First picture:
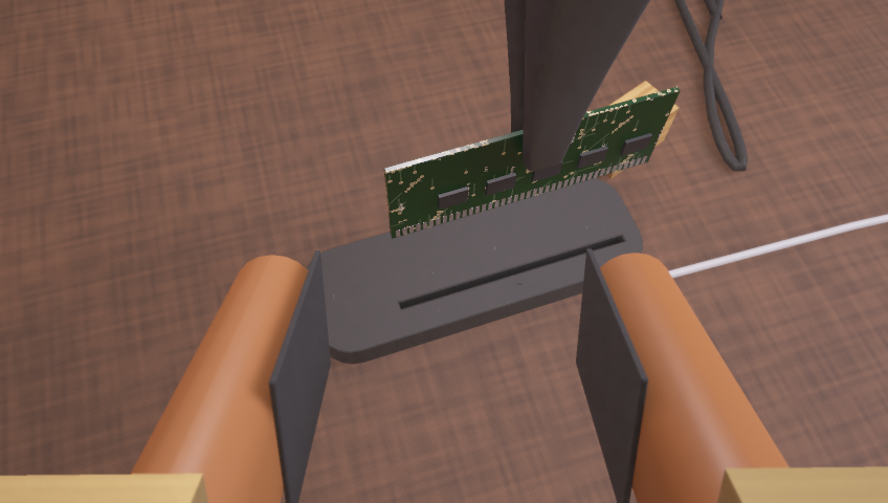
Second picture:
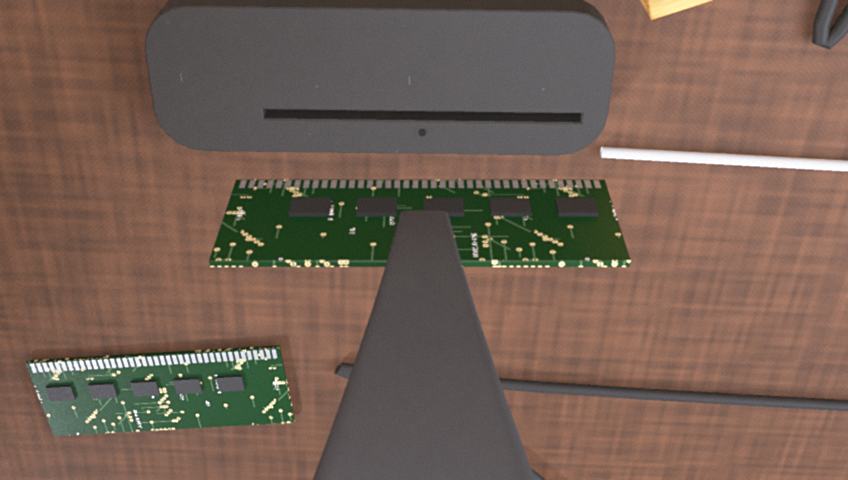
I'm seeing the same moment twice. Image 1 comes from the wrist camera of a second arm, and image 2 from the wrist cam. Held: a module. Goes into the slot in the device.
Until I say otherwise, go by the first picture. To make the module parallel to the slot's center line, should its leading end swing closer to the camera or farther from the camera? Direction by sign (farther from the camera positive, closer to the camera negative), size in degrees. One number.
0
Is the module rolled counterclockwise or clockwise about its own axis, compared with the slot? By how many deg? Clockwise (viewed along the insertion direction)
1 degree counterclockwise
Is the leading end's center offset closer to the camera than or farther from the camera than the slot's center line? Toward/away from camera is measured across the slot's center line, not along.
Farther
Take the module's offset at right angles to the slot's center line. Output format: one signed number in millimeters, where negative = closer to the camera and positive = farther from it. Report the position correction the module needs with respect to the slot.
-2.8
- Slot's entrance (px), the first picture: [515, 270]
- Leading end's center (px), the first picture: [523, 197]
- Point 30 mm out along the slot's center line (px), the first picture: [525, 225]
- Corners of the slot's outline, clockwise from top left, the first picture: [401, 301], [619, 235], [622, 241], [403, 308]
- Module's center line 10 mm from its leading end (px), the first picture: [527, 177]
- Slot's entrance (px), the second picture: [422, 116]
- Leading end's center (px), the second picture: [420, 182]
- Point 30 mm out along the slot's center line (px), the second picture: [422, 172]
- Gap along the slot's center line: 41.0 mm
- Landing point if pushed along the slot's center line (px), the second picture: [420, 103]
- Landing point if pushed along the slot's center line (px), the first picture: [510, 262]
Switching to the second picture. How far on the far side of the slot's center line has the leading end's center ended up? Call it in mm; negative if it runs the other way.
-3.6
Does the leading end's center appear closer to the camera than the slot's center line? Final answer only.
Yes
